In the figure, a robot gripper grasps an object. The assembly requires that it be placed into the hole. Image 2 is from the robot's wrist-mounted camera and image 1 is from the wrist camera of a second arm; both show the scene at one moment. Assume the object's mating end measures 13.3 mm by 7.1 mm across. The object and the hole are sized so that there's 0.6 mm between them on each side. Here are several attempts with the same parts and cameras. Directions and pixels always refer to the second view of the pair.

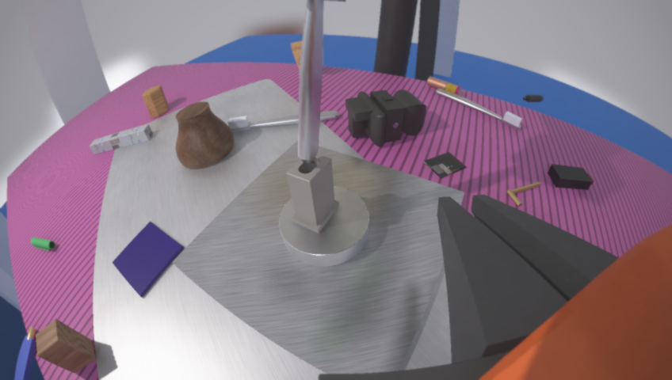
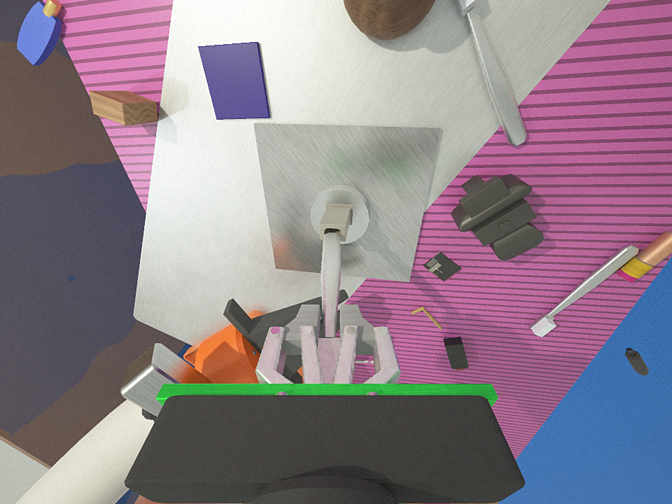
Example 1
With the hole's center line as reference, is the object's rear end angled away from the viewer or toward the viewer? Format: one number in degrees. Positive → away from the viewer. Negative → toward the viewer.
0
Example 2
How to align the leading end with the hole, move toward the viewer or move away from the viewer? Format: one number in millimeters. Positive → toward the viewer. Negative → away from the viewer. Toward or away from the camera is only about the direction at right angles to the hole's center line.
-0.1
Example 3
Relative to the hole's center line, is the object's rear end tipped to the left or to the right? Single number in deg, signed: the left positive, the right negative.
-9
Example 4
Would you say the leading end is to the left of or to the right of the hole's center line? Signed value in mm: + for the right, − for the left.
0.0
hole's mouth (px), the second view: (332, 232)

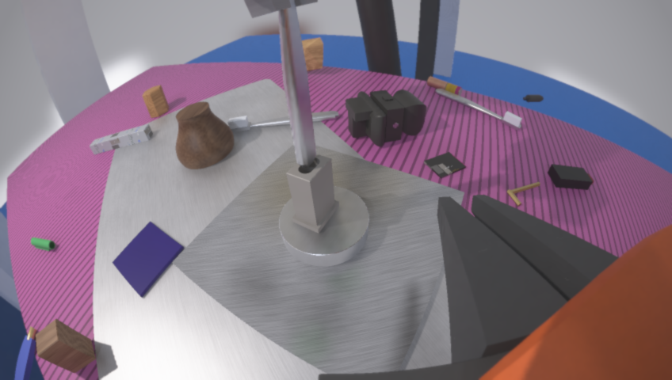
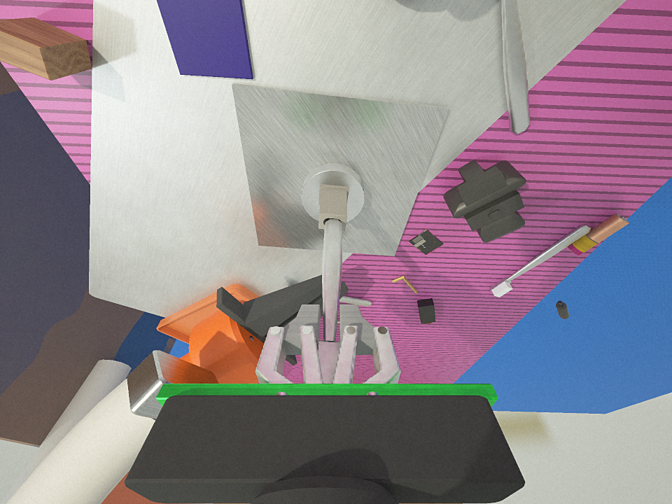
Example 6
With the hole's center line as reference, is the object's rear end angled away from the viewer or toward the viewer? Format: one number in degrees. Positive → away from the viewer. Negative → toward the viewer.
0
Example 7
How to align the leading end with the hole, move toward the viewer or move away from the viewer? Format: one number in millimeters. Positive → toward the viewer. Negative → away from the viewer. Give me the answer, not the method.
-1.6
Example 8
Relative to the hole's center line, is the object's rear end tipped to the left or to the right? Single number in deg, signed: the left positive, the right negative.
0
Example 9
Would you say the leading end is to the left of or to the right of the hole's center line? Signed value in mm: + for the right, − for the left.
1.0
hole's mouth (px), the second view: (332, 222)
